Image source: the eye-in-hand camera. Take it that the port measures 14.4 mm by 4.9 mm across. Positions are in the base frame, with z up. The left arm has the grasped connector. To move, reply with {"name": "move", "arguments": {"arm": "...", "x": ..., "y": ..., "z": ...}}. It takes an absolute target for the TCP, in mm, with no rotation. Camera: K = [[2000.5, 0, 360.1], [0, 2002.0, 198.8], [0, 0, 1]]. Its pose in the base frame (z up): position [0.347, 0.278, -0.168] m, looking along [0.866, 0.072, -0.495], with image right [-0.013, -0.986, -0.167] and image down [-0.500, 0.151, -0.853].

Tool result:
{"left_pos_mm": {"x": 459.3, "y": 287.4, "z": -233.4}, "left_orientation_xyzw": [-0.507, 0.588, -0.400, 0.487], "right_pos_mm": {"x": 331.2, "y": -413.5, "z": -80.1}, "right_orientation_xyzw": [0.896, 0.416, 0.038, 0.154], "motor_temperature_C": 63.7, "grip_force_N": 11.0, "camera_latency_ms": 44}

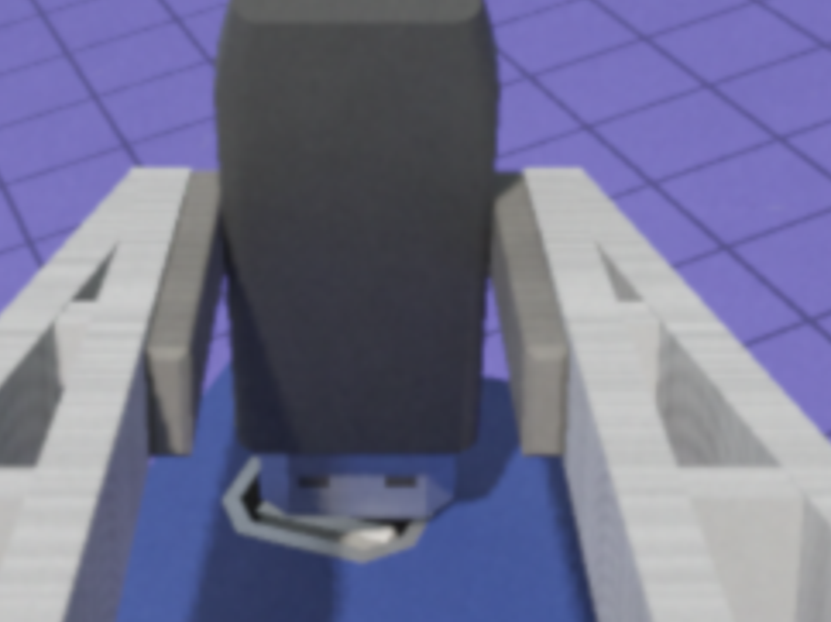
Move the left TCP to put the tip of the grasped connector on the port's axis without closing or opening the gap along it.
{"name": "move", "arguments": {"arm": "left", "x": 460.9, "y": 290.6, "z": -233.4}}

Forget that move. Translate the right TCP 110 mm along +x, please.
{"name": "move", "arguments": {"arm": "right", "x": 441.2, "y": -413.5, "z": -80.1}}
